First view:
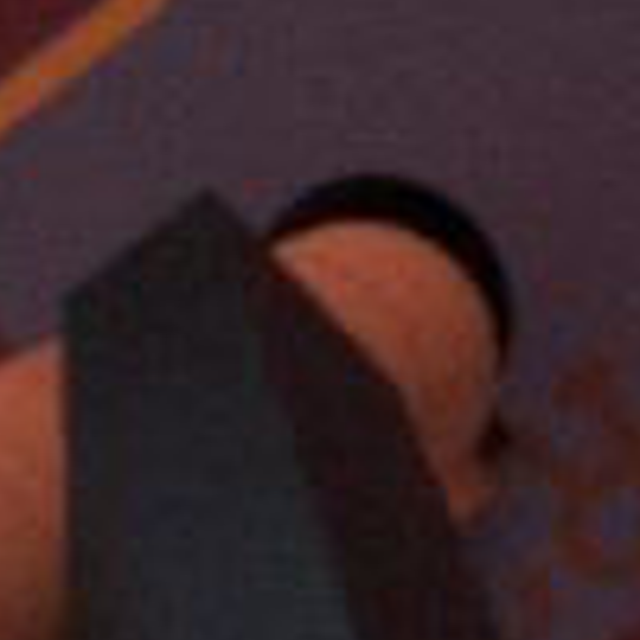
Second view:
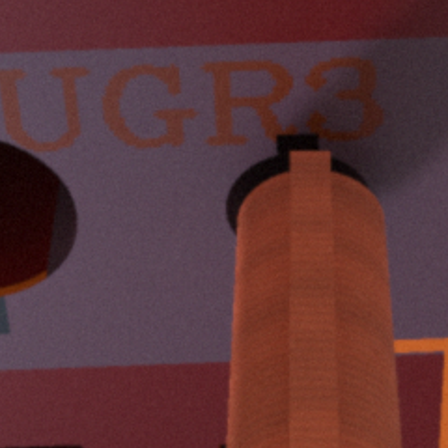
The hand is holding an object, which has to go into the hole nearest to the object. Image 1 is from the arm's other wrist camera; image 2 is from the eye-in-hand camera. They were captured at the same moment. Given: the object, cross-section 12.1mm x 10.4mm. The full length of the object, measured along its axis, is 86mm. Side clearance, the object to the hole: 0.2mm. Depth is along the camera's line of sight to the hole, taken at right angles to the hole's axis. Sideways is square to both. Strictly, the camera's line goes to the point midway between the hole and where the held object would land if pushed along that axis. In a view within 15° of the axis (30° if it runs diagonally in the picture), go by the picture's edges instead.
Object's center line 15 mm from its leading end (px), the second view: (313, 405)
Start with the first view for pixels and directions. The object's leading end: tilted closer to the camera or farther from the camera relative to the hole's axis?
Farther
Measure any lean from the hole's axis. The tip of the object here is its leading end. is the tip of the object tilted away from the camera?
yes
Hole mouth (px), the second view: (299, 207)
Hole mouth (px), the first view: (378, 311)
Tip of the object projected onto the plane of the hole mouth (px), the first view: (382, 349)
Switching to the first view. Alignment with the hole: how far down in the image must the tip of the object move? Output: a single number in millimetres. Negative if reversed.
-1.3
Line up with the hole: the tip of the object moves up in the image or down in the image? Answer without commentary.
Up
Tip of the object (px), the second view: (311, 224)
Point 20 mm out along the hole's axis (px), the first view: (226, 392)
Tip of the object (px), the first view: (361, 361)
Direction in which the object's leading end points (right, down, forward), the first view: [0.31, 0.02, 0.95]
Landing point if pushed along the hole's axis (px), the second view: (308, 194)
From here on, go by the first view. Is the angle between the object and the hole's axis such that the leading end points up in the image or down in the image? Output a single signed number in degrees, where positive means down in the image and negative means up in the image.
0
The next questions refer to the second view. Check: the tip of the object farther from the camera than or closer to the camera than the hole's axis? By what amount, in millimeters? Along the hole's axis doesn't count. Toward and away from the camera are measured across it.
Closer, 1.2 mm
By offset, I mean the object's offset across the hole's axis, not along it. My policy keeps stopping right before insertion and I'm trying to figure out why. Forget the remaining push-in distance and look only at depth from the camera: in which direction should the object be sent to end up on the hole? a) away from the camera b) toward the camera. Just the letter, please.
a
